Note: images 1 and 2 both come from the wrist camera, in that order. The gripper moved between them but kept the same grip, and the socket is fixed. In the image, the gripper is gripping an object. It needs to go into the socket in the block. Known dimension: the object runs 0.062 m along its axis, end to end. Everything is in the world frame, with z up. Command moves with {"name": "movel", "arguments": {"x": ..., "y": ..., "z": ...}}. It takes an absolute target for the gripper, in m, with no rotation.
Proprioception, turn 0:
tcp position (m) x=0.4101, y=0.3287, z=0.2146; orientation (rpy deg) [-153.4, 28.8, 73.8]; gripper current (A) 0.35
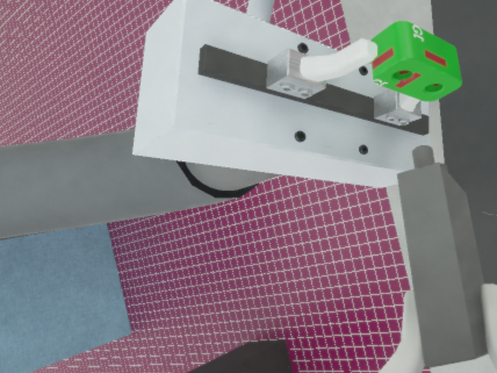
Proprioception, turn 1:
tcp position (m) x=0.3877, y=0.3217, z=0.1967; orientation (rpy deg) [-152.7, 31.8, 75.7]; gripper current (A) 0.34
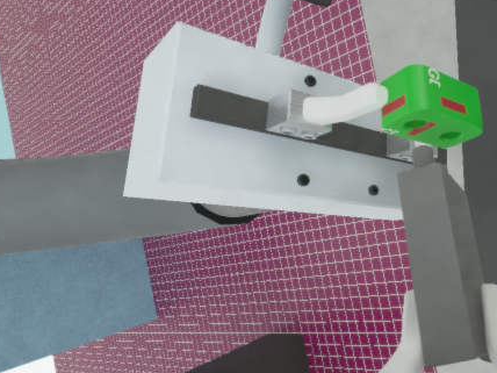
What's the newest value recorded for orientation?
[-152.7, 31.8, 75.7]
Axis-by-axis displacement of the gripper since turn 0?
x=-0.0224, y=-0.0070, z=-0.0179
